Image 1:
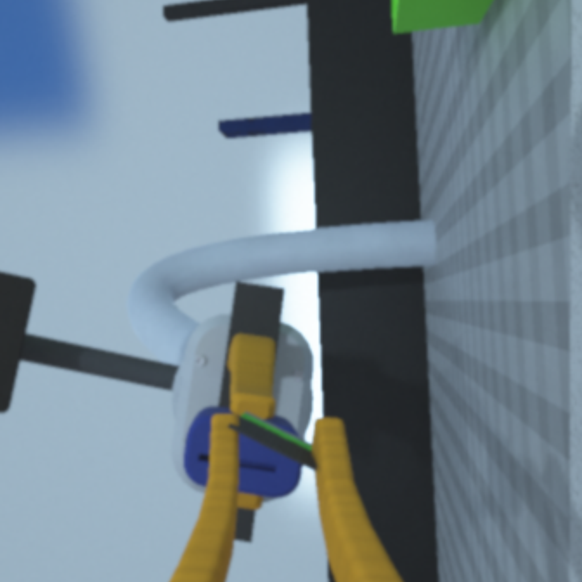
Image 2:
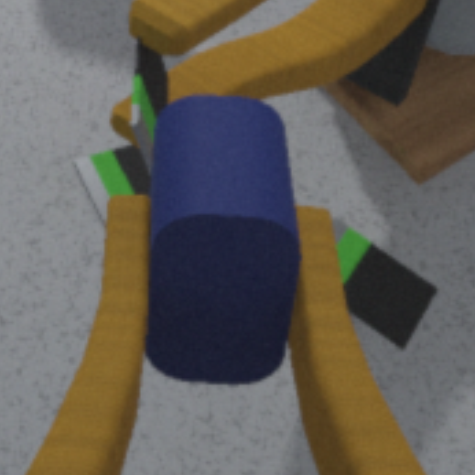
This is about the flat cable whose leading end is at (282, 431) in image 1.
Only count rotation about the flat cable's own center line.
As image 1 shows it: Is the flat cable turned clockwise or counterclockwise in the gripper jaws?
clockwise

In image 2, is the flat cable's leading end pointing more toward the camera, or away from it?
toward

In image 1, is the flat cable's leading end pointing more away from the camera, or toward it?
away
